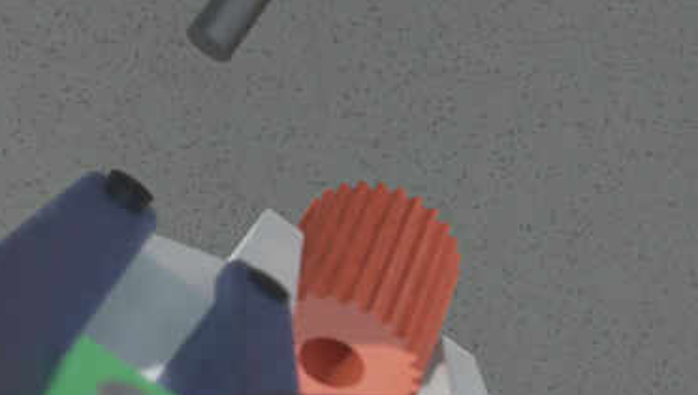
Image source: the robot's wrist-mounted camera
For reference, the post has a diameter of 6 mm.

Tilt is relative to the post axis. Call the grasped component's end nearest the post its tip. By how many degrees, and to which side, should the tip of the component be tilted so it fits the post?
3.6° to the right
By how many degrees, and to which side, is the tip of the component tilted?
3.6° to the left
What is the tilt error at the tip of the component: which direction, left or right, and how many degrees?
Left, 3.6°
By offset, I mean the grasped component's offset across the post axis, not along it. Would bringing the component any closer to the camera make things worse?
No
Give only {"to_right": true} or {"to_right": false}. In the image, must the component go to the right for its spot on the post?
{"to_right": false}
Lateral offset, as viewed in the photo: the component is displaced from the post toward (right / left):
Right
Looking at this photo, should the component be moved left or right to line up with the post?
It should be moved left.
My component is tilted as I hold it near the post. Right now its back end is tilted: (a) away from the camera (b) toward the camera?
b
